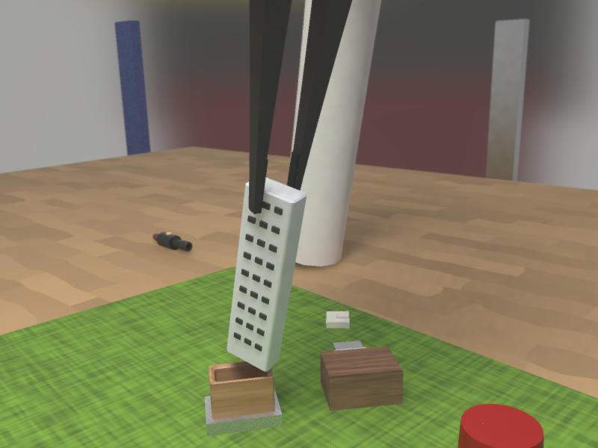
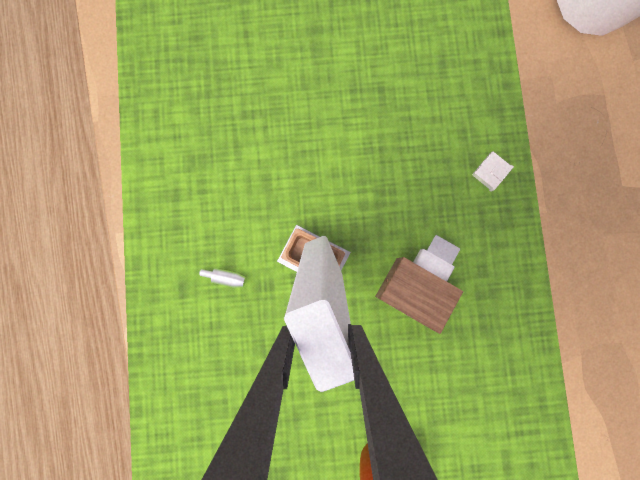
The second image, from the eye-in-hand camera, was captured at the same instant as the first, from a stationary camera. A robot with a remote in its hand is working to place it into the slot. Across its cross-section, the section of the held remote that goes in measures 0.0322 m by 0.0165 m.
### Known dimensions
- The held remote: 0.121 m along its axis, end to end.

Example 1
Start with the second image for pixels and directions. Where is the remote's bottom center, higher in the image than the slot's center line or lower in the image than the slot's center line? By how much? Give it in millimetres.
lower, 4 mm
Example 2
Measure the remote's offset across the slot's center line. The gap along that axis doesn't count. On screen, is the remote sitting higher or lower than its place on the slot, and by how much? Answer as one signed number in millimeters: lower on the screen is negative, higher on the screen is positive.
-4 mm
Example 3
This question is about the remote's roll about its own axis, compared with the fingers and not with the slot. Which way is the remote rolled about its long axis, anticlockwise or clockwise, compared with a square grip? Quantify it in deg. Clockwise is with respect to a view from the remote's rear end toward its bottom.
anticlockwise, 21 degrees
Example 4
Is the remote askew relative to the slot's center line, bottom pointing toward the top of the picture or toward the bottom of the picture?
up
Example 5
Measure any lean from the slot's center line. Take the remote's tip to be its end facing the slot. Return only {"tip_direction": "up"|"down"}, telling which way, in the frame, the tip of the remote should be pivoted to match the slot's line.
{"tip_direction": "down"}
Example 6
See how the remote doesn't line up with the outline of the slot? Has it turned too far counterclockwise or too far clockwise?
clockwise
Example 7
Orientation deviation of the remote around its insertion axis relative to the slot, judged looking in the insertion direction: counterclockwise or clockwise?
clockwise
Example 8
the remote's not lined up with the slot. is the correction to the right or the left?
to the left
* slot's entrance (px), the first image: (240, 370)
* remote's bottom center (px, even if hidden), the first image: (252, 355)
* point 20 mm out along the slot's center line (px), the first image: (239, 342)
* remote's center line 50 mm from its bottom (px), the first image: (261, 292)
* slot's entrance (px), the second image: (313, 255)
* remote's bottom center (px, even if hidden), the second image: (323, 260)
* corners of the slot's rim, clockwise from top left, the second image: (298, 233), (339, 254), (328, 277), (286, 255)
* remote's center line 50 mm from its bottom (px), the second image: (323, 283)
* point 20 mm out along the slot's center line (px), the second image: (312, 253)
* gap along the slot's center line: 10 mm
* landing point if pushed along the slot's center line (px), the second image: (323, 260)
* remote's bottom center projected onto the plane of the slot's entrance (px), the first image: (253, 369)
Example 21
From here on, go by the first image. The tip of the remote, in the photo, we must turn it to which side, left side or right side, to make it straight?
right
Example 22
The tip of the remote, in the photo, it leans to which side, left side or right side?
left
